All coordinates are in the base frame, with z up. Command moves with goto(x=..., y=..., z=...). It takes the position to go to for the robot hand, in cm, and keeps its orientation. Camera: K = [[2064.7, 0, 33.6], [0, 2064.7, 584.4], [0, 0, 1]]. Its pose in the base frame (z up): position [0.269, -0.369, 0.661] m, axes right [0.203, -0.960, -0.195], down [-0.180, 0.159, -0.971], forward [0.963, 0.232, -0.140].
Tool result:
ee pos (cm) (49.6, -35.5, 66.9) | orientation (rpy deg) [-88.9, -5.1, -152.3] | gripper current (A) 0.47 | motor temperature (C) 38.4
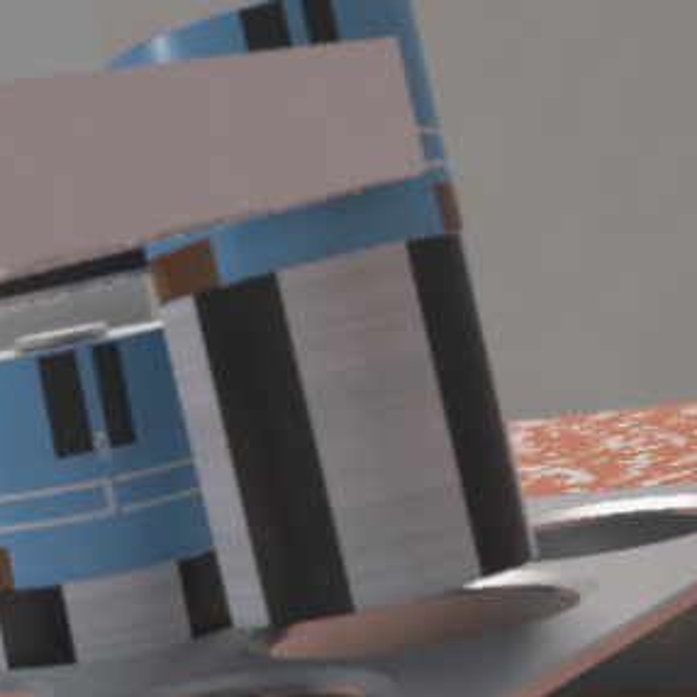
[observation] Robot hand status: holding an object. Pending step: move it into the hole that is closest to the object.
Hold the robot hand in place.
goto(x=49.6, y=-35.5, z=66.9)
